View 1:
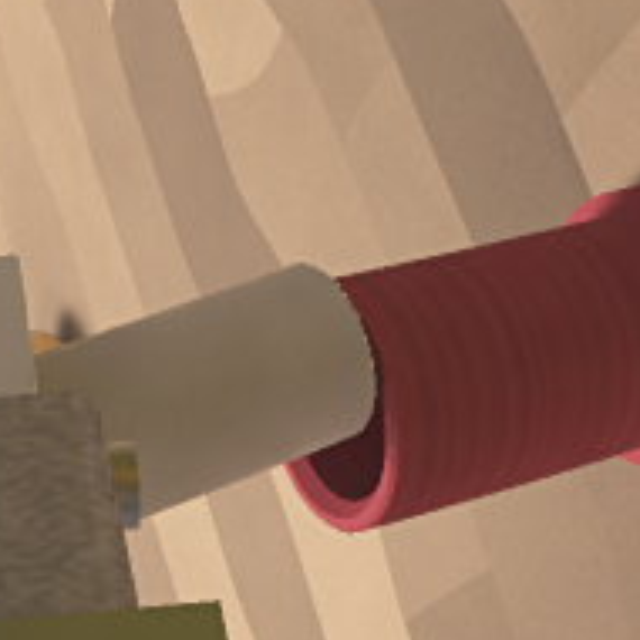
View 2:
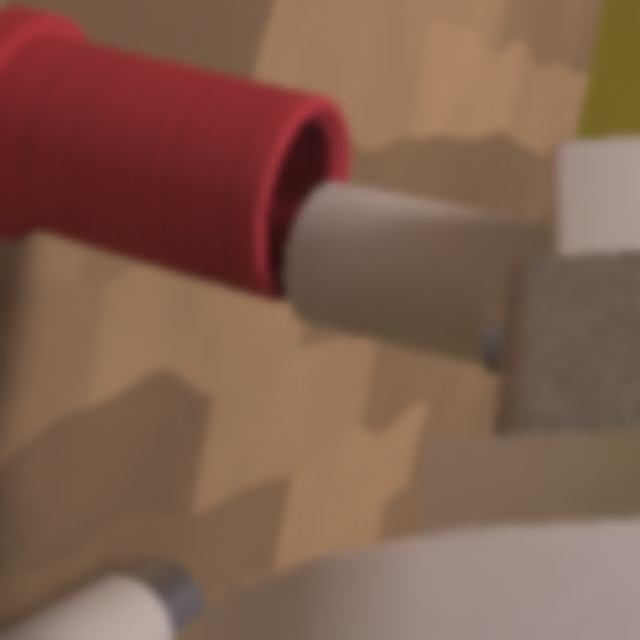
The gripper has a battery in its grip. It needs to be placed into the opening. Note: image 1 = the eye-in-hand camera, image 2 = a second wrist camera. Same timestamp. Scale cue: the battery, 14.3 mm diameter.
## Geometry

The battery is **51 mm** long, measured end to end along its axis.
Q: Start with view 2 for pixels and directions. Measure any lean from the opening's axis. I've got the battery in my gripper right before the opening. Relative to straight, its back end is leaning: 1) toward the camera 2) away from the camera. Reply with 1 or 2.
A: 1
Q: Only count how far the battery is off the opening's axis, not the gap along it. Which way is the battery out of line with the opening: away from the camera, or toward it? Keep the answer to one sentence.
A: It is out of line away from the camera.
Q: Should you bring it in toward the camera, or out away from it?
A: In toward the camera
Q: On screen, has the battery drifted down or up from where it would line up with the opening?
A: Down
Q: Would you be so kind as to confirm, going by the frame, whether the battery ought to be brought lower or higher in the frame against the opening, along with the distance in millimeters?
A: Higher, 5 mm
